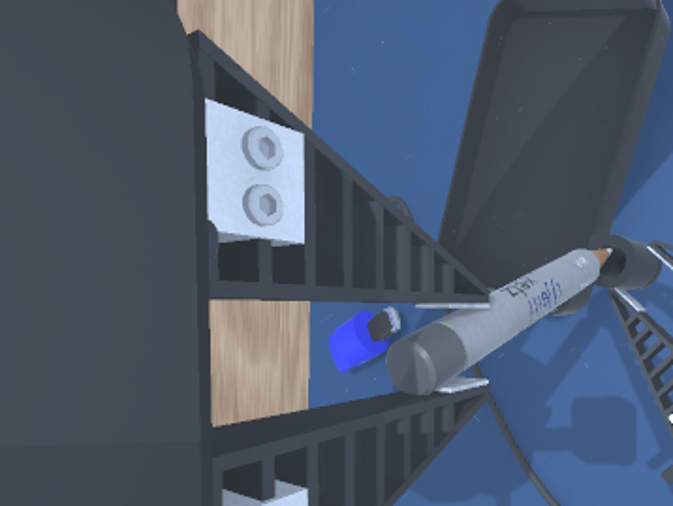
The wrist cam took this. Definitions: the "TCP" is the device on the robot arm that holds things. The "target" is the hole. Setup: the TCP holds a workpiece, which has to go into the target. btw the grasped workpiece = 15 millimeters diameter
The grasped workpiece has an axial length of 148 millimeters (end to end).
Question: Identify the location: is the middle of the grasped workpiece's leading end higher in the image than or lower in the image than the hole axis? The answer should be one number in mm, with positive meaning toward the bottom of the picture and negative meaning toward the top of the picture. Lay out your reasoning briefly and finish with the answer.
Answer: Leading end at (610, 250), hole at (609, 261)
Gap along the axis ≈ 3.0 mm
Pushed straight in, it lands at (612, 250)
Its miss has a component of 11.2 px toward the top of the picture
Scale that way ≈ 2.22 px/mm
Offset = 11.2 / 2.22 = 5.0 mm
Answer: -5.0

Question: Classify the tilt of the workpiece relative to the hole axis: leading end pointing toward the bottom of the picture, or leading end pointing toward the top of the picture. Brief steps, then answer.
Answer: Leading end at (610, 250)
50 mm back along its center line: (568, 275)
If it were straight, that would be at (566, 239)
The difference has a component of 34.8 px toward the bottom of the picture
At about 2.69 px/mm, that's 34.8 / 2.69 = 12.9 mm
Its tail end leans asin(12.9 / 50) = 15° that way, so its leading end points toward the top of the picture
Answer: Up

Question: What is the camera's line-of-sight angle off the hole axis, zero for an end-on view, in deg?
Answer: 19°
